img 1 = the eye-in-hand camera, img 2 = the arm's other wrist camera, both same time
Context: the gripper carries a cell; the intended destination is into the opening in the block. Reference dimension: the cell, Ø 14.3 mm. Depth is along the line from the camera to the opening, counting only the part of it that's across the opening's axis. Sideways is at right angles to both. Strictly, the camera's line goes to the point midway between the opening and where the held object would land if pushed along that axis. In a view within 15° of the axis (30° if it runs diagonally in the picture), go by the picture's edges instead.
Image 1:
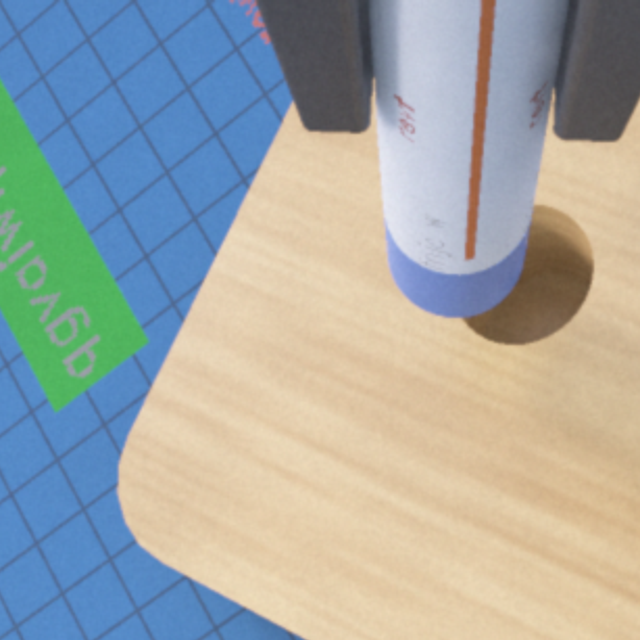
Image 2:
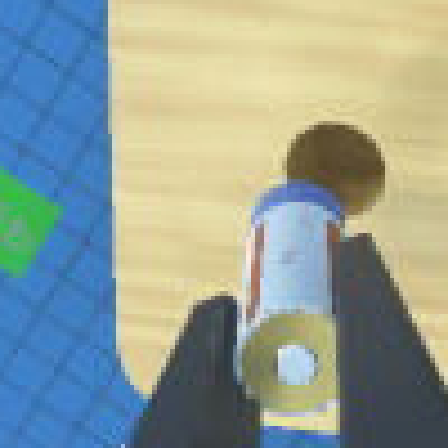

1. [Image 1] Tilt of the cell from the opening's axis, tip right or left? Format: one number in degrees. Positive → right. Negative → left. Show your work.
Tip at (455, 252)
30 mm back along its center line: (464, 75)
If it were straight, that would be at (366, 76)
The difference has a component of 89.7 px right
At about 13.04 px/mm, that's 89.7 / 13.04 = 6.9 mm
Its rear end leans asin(6.9 / 30) = 13° that way, so its tip points left
=> -13

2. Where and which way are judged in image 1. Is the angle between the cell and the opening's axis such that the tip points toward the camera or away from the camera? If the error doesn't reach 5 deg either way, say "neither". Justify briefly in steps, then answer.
Tip at (455, 252)
30 mm back along its center line: (464, 75)
If it were straight, that would be at (366, 76)
The difference has a component of 41.0 px toward the camera
At about 11.25 px/mm, that's 41.0 / 11.25 = 3.6 mm
Its rear end leans asin(3.6 / 30) = 7° that way, so its tip points away from the camera
=> away
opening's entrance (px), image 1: (521, 274)
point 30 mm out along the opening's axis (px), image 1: (459, 122)
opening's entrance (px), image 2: (335, 171)
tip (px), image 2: (297, 225)
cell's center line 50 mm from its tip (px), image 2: (296, 362)
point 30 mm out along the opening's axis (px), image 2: (287, 250)
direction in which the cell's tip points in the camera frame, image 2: [-0.12, -0.24, 0.96]
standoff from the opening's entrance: 11.9 mm
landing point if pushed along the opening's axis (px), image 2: (316, 195)
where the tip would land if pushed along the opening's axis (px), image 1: (480, 301)
